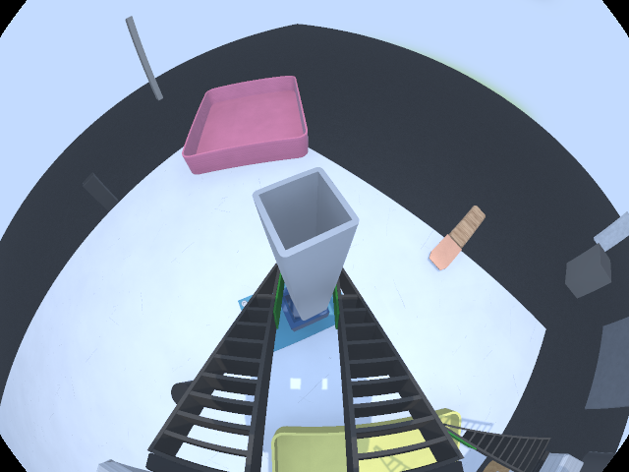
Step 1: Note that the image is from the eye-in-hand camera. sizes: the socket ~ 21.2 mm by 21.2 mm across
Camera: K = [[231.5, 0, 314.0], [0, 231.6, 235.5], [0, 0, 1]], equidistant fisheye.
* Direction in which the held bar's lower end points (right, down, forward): [-0.01, 0.46, 0.89]
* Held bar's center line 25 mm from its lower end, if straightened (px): [307, 295]

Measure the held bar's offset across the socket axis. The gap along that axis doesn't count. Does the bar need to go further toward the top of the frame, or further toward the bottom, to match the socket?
Further toward the top
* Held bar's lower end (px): [308, 303]
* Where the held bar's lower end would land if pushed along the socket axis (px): [309, 306]
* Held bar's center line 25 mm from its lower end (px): [308, 295]
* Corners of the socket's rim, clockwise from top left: [284, 295], [308, 284], [319, 308], [295, 319]

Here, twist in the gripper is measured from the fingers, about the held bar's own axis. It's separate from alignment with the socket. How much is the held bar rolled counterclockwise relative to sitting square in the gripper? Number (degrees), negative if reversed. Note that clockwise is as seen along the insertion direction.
27

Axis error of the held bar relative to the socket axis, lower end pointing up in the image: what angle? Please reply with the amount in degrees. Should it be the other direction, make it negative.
0
